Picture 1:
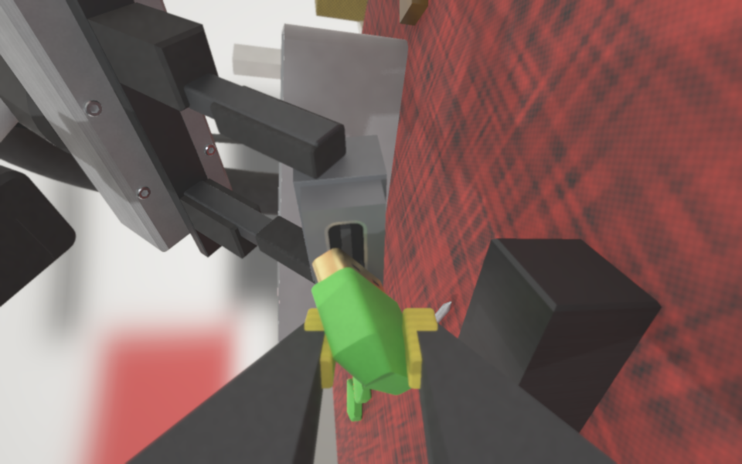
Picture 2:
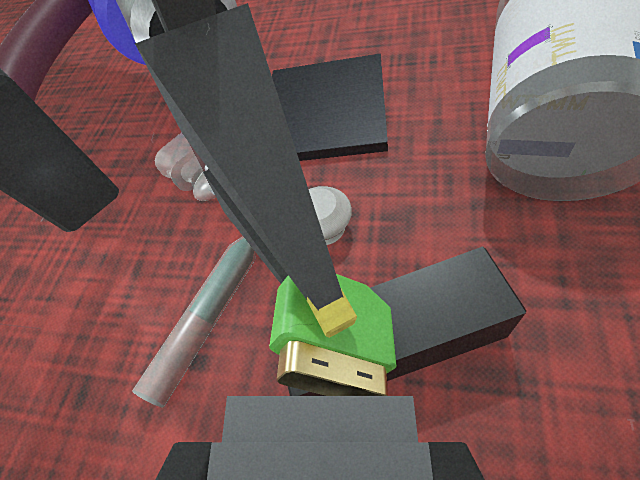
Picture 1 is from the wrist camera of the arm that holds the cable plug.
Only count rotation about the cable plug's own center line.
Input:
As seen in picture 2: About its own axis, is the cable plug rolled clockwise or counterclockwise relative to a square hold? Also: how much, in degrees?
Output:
27° clockwise
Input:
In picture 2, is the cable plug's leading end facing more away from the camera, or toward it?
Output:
toward
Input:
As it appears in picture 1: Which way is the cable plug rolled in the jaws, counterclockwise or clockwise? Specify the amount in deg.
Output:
27° counterclockwise
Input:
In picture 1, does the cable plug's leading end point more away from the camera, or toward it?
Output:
away
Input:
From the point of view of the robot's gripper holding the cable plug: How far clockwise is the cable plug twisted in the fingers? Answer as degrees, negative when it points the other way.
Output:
-27
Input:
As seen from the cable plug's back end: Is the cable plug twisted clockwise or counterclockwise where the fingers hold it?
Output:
counterclockwise
